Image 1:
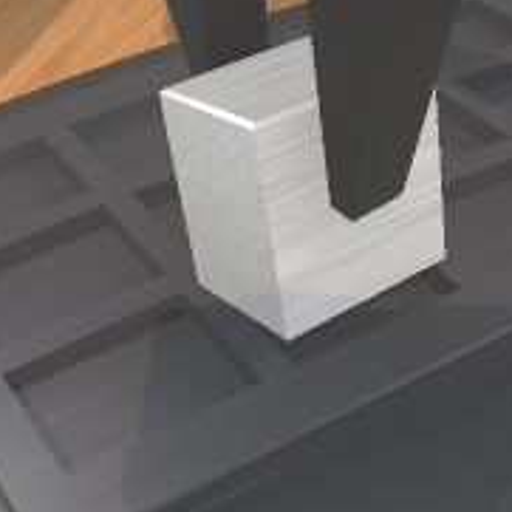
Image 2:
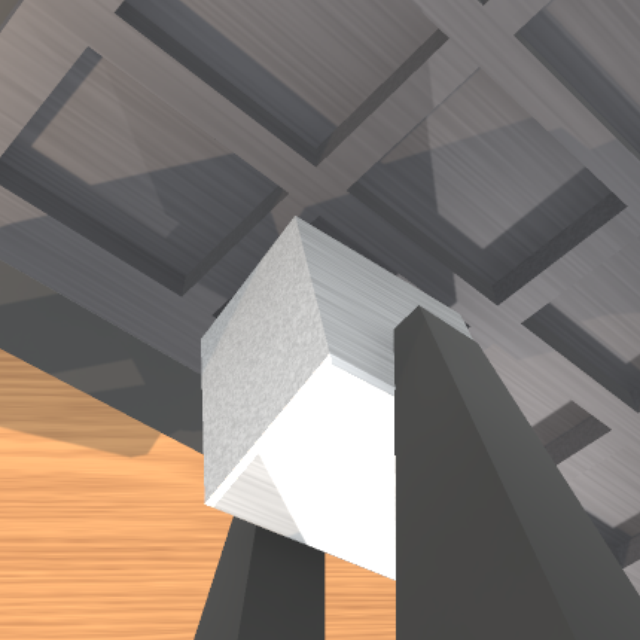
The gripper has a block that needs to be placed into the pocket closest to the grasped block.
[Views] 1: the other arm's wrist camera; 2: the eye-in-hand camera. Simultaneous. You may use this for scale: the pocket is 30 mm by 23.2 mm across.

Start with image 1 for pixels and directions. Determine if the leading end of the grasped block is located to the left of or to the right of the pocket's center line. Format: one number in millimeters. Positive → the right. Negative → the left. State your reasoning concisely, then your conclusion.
Leading end at (321, 273), pocket at (336, 282)
Gap along the axis ≈ 2.7 mm
Pushed straight in, it lands at (321, 287)
Its miss has a component of 14.7 px to the left
Scale that way ≈ 6.63 px/mm
Offset = 14.7 / 6.63 = 2.2 mm
Final answer: -2.2
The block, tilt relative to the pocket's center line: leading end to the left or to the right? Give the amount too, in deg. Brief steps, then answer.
Leading end at (321, 273)
30 mm back along its center line: (296, 86)
If it were straight, that would be at (320, 99)
The difference has a component of 24.7 px to the left
At about 7.6 px/mm, that's 24.7 / 7.6 = 3.2 mm
Its back end leans asin(3.2 / 30) = 6° that way, so its leading end points to the right
Final answer: Right, 6 degrees
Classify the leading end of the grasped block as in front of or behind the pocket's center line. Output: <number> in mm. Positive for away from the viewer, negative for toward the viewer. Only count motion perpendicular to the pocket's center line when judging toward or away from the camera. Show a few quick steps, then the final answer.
Image 1: leading end at (321, 273), pocket at (336, 282)
Image 2: leading end at (332, 323), pocket at (343, 321)
Let g be the gap along the axis, d the offset away from image 1's camera, and s the offset to the right in image 1
s ≈ -2.2 mm
In image 1 it looks 1.4 mm out along the axis: 0.76 g + 0.65 d + 0.01 s = 1.4
In image 2 it looks -1.5 mm across the axis (right is positive): 0.98 d + 0.19 s = -1.5
Solving: g = 2.8 mm, d = -1.1 mm
Final answer: -1.1
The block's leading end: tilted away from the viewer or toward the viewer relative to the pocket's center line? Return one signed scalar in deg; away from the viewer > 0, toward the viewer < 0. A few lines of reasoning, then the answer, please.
If it were straight, the block would be seen about 50° from end-on
It's seen about 59° from end-on
Its back end leans 59 - 50 = 9° away from the viewer, so its leading end points toward the viewer
Final answer: -9
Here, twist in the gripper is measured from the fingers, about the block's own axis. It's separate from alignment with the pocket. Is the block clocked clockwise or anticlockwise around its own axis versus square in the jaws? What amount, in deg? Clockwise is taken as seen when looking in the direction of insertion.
0 degrees
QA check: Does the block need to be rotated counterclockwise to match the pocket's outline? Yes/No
No
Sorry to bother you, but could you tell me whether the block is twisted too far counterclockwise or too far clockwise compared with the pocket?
Counterclockwise
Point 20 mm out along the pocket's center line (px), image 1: (337, 174)
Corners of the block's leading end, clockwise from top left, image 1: (205, 286), (349, 217), (439, 261), (289, 340)
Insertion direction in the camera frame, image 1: [-0.01, 0.60, 0.80]
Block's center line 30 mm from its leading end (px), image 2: (372, 472)
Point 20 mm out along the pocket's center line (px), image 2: (348, 425)
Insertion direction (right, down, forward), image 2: [-0.05, -0.60, 0.80]
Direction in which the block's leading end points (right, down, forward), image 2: [-0.17, -0.48, 0.86]
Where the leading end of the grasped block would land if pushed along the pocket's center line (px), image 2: (332, 311)
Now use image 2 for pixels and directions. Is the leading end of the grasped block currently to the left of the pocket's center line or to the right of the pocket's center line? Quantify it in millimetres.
Left, 1.5 mm
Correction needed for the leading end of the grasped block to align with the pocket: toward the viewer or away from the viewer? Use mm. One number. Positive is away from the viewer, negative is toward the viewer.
2.0
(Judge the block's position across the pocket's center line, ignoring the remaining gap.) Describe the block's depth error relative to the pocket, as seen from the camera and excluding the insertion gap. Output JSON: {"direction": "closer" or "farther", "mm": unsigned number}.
{"direction": "closer", "mm": 2.0}
